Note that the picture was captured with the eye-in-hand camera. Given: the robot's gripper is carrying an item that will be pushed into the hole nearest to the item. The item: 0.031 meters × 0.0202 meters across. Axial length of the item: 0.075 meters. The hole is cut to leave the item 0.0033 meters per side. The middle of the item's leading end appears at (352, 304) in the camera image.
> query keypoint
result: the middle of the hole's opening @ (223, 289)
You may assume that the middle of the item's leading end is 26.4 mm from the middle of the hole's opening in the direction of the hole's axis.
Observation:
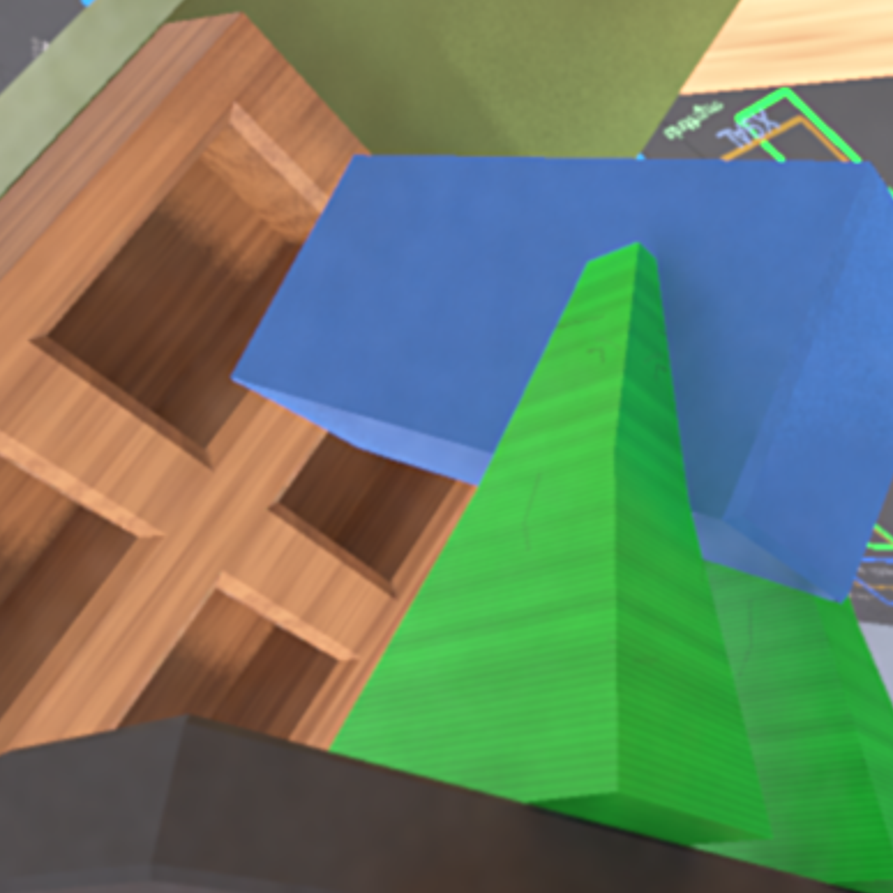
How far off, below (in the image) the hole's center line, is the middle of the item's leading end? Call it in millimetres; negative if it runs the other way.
-1.1
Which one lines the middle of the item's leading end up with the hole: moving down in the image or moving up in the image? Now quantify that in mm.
Down, 1.1 mm
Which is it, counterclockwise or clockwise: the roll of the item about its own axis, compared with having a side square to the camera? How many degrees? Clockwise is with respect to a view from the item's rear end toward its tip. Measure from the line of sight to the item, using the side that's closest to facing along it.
Clockwise, 21°
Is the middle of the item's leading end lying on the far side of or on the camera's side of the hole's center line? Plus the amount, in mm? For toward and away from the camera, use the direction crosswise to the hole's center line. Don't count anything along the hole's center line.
Far side, 3.6 mm
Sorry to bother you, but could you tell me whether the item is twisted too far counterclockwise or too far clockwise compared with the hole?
Counterclockwise
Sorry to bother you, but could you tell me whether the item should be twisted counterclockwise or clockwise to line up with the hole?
Clockwise
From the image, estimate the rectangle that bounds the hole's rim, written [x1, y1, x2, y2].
[51, 122, 363, 452]
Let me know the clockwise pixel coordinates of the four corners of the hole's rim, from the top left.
(236, 122), (363, 251), (211, 452), (51, 337)
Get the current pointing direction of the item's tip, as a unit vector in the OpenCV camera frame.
[-0.74, -0.15, 0.65]
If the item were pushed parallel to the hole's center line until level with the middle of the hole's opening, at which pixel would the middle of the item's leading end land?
(249, 286)
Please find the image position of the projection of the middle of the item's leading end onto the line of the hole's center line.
(325, 308)
